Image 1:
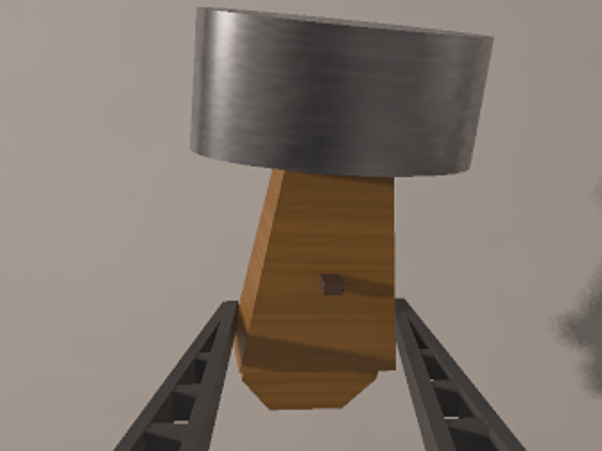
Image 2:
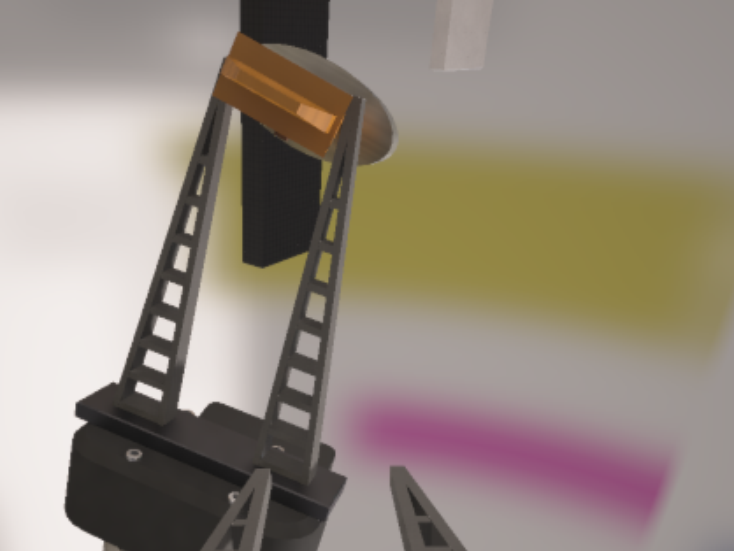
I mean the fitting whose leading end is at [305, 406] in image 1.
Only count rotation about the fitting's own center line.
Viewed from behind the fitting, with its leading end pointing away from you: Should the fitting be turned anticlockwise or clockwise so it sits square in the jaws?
clockwise

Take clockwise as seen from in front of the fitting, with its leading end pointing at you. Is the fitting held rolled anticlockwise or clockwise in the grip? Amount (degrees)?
clockwise, 11°
